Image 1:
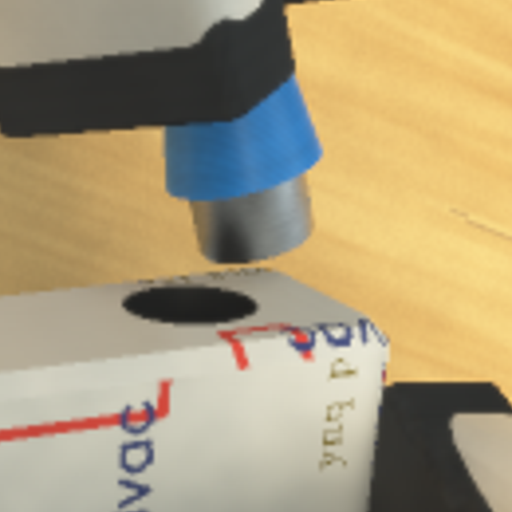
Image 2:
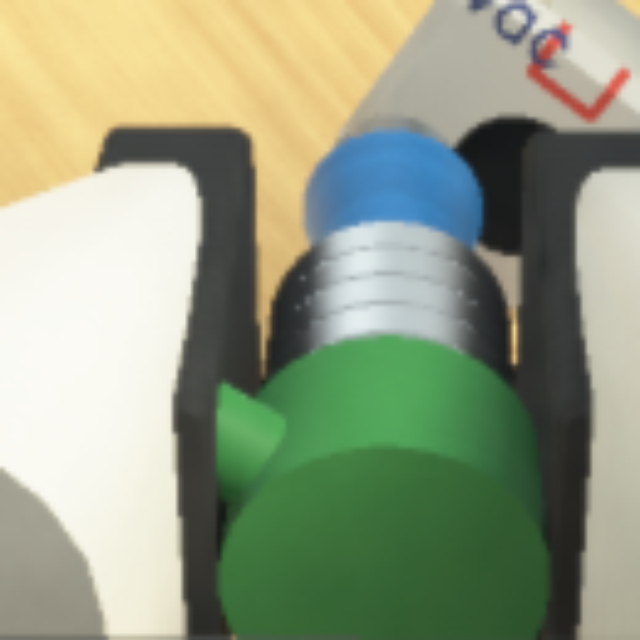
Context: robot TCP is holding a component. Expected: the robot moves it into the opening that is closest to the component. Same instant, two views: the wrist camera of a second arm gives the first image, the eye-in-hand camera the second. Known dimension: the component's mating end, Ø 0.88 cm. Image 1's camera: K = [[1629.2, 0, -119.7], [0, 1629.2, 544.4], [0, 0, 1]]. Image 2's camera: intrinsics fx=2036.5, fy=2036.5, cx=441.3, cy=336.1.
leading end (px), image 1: (257, 241)
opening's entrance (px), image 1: (189, 304)
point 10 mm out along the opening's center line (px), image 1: (197, 170)
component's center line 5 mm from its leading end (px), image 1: (245, 179)
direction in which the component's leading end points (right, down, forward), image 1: [0.29, 0.84, 0.46]
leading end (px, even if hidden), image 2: (393, 172)
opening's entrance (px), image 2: (515, 186)
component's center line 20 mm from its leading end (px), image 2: (390, 322)
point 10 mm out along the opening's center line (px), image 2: (489, 230)
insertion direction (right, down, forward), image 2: [0.20, -0.35, 0.92]
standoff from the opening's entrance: 0.3 cm
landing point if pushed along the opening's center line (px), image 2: (403, 159)
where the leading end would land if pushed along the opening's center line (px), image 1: (254, 282)
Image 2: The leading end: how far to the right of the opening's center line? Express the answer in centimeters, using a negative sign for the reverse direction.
-0.8
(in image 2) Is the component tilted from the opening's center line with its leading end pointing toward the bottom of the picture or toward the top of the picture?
up
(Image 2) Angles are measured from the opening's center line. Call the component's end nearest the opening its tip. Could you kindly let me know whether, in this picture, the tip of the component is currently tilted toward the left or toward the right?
The tip is tilted toward the left.
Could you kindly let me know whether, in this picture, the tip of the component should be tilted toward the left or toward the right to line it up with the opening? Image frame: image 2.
The tip should be tilted toward the right.
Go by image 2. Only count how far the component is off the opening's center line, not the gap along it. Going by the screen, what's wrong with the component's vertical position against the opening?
It's high
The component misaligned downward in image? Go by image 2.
No
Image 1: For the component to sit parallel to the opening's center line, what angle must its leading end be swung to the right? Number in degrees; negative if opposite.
-14
